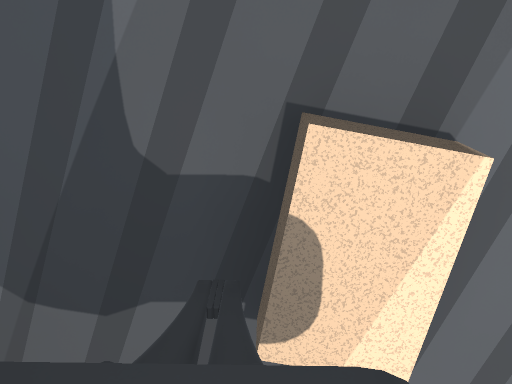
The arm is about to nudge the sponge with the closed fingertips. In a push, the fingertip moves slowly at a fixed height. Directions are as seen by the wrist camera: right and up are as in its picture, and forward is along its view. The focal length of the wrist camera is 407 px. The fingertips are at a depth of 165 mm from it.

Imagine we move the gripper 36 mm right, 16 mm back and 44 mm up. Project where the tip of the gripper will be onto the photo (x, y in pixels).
(312, 175)

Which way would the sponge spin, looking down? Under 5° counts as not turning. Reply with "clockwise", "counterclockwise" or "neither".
clockwise

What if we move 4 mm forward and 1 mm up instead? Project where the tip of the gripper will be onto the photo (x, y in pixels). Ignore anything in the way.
(219, 280)
